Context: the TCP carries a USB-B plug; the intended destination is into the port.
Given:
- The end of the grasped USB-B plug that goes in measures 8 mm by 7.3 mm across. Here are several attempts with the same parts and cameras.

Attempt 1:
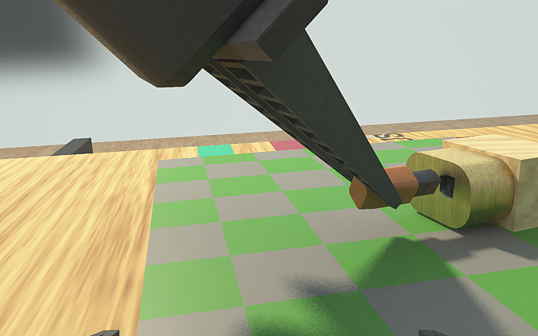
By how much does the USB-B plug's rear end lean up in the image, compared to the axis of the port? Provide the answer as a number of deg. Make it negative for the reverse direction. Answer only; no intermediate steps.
0

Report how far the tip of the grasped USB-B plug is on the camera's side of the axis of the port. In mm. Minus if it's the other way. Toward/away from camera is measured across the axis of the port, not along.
-3.6

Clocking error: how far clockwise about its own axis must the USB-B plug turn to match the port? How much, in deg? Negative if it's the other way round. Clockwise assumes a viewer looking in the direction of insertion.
-32

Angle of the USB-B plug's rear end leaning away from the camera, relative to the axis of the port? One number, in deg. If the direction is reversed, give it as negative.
0

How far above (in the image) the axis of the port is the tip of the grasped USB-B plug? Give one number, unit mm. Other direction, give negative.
3.2

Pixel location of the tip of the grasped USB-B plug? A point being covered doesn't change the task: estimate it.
(433,180)

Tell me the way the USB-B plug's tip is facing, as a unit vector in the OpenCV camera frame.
[0.94, -0.12, 0.31]

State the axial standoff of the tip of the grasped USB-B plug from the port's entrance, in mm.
3.0 mm

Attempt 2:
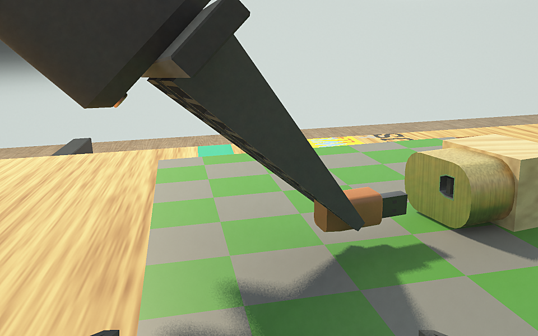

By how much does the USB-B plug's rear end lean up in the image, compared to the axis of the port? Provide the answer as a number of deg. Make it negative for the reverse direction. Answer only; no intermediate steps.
0

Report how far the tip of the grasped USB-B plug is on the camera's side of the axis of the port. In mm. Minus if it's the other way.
-1.1

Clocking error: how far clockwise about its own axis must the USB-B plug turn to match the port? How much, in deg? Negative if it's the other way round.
-3

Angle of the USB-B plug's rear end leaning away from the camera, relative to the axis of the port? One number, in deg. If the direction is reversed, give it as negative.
0

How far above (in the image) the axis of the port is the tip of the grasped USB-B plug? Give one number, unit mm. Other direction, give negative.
-2.9

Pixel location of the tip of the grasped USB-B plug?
(401,201)

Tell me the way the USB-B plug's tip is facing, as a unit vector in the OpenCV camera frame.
[0.94, -0.12, 0.31]

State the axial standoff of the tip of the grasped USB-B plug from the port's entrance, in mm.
20.7 mm

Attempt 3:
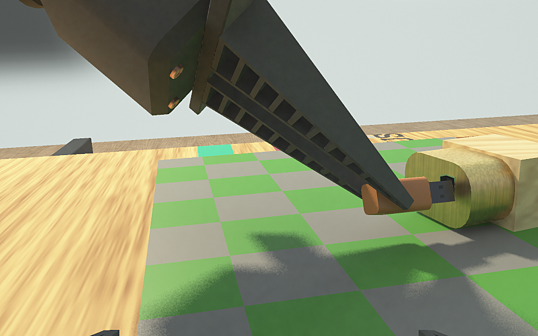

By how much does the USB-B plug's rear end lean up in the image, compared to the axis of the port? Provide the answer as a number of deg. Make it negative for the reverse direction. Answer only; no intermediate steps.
3

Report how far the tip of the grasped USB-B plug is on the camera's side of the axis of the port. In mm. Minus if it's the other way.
2.8

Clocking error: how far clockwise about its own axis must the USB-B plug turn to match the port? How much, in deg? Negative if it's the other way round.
22

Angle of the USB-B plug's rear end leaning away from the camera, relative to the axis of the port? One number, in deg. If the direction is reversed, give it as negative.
-1

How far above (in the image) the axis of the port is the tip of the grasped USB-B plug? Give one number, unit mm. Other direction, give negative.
-2.1

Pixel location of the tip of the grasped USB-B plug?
(447,191)

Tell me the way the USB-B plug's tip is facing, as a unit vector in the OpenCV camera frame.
[0.95, -0.06, 0.32]

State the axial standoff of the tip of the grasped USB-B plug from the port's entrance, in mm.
2.3 mm

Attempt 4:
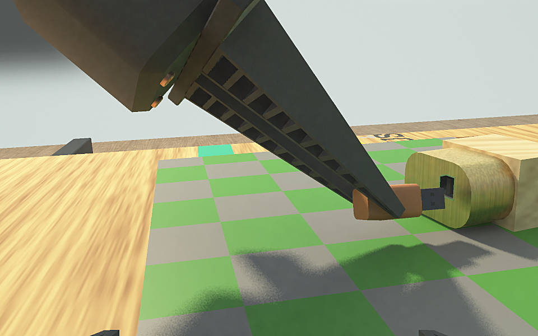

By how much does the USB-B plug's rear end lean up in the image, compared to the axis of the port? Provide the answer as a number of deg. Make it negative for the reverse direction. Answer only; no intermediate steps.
4

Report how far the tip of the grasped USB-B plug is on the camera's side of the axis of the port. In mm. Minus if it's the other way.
2.2

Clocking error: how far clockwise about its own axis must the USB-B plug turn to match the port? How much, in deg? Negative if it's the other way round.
16

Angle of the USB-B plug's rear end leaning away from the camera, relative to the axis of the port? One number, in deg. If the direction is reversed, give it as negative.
-2

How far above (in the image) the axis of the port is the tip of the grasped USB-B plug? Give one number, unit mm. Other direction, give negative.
-4.0

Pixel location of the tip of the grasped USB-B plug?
(438,198)

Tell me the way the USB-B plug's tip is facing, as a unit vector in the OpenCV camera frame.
[0.94, -0.04, 0.33]

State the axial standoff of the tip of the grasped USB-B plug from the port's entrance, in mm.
6.5 mm
